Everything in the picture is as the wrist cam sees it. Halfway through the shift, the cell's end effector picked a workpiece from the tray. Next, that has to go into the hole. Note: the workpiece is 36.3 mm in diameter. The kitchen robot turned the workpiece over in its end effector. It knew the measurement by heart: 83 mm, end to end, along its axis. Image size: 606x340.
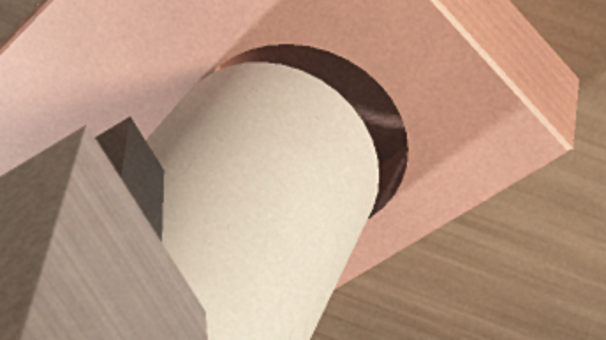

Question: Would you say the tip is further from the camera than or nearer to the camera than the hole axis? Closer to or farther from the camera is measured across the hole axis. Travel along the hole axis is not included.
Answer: further
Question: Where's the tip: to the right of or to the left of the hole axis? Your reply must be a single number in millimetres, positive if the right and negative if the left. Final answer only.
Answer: -2.6
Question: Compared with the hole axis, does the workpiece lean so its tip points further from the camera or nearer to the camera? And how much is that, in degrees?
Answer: further, 4 degrees
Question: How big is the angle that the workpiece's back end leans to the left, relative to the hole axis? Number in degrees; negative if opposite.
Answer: 5
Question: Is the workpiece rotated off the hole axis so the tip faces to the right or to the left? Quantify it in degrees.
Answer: right, 5 degrees
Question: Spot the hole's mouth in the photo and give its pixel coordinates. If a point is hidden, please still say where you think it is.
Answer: (296, 144)
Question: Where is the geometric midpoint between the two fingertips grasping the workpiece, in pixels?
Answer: (174, 315)
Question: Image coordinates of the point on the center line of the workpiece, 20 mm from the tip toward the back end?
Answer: (230, 226)
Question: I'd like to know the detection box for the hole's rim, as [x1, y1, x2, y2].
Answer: [190, 44, 408, 233]
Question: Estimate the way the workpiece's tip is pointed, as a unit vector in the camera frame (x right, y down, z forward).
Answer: [0.36, -0.53, 0.76]
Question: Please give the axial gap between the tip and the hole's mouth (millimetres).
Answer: 3.5 mm
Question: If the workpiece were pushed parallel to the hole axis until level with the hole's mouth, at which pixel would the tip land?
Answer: (274, 154)
